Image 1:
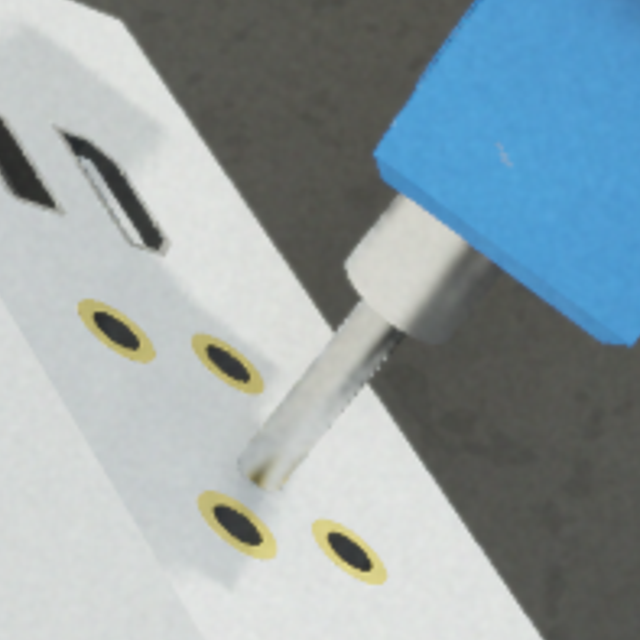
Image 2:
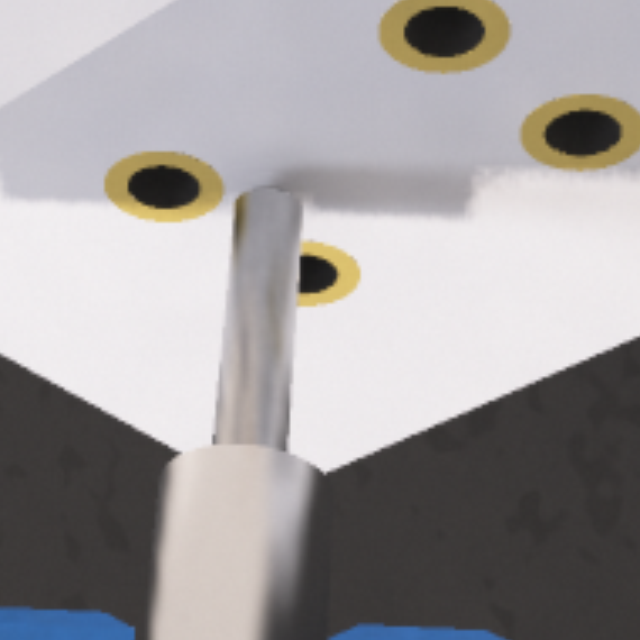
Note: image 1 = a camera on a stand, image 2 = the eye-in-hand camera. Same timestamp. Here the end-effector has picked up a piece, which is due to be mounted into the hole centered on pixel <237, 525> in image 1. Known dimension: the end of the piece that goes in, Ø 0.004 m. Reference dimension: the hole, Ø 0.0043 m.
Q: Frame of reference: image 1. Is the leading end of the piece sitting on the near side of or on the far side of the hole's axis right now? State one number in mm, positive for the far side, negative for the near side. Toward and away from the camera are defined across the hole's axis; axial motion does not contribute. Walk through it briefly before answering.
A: Image 1: tip at (254, 478), hole at (237, 525)
Image 2: tip at (269, 199), hole at (163, 186)
Let g be the gap along the axis, d the offset away from image 1's camera, and s the offset to the right in image 1
s ≈ -1.2 mm
In image 1 it looks 3.5 mm out along the axis: 0.91 g + 0.41 d = 3.5
In image 2 it looks 6.1 mm across the axis (right is positive): 1.0 d - 0.02 s = 6.1
Solving: g = 1.1 mm, d = 6.1 mm
So: +6.1
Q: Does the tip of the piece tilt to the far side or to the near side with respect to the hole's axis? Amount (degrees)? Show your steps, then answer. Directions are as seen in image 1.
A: Tip at (254, 478)
20 mm back along its center line: (415, 278)
If it were straight, that would be at (417, 274)
The difference has a component of 3.9 px to the near side
At about 4.46 px/mm, that's 3.9 / 4.46 = 0.9 mm
Its back end leans asin(0.9 / 20) = 3° that way, so its tip points to the far side
So: far side, 3°
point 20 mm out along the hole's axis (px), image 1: (402, 318)
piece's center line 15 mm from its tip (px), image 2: (250, 436)
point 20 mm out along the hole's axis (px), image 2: (142, 507)
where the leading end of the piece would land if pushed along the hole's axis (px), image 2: (270, 183)
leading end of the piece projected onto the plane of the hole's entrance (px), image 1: (246, 488)
